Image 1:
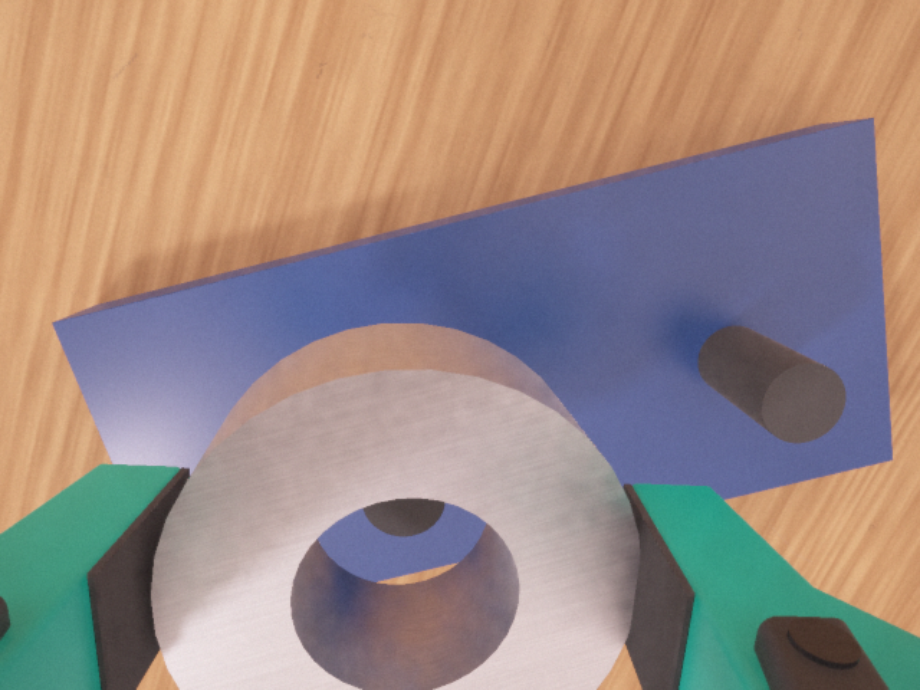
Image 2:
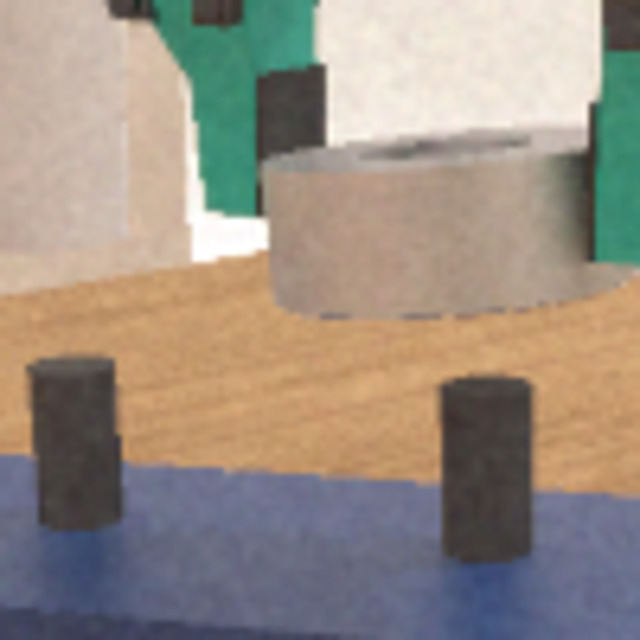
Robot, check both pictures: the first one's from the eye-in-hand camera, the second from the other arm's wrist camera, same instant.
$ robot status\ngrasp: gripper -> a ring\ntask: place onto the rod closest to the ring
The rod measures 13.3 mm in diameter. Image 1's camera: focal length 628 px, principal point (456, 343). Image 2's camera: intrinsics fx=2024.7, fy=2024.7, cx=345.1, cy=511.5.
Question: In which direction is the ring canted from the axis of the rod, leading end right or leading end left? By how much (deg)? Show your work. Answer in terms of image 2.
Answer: Leading end at (455, 285)
10 mm back along its center line: (449, 211)
If it were straight, that would be at (454, 212)
The difference has a component of 4.9 px left
At about 7.44 px/mm, that's 4.9 / 7.44 = 0.7 mm
Its rear end leans asin(0.7 / 10) = 4° that way, so its leading end points right
=> 4° right
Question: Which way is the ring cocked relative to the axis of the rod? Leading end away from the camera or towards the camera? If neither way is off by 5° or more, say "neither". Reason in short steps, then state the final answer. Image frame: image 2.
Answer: If it were straight, the ring would be seen about 79° from end-on
It's seen about 81° from end-on
Its rear end leans 81 - 79 = 2° away from the camera, so its leading end points towards the camera
=> neither
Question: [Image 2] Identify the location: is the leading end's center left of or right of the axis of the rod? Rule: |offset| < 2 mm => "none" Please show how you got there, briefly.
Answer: Leading end at (455, 285), rod at (486, 386)
Gap along the axis ≈ 15.9 mm
Pushed straight on, it lands at (456, 398)
Its miss has a component of 29.8 px left
Scale that way ≈ 7.16 px/mm
Offset = 29.8 / 7.16 = 4.2 mm
=> left
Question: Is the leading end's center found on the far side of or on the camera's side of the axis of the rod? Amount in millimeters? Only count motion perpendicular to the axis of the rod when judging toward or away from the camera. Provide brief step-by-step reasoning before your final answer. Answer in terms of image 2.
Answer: Image 2: leading end at (455, 285), rod at (486, 386)
Image 1: leading end at (401, 507), rod at (403, 499)
Let g be the gap along the axis, d the offset away from image 2's camera, and s the offset to the right in image 2
s ≈ -4.2 mm
In image 2 it looks 13.7 mm out along the axis: 0.97 g + 0.25 d = 13.7
In image 1 it looks 1.0 mm out along the axis: 0.49 g + 0.73 d + 0.48 s = 1.0
Solving: g = 15.8 mm, d = -6.5 mm
=> 6.5 mm to the camera's side
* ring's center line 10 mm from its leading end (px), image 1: (404, 551)
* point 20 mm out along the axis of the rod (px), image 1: (397, 578)
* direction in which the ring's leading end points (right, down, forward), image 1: [-0.12, -0.27, 0.96]
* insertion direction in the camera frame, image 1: [-0.04, -0.27, 0.96]
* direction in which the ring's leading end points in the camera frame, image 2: [0.09, 0.96, 0.26]
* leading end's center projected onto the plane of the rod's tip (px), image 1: (405, 454)
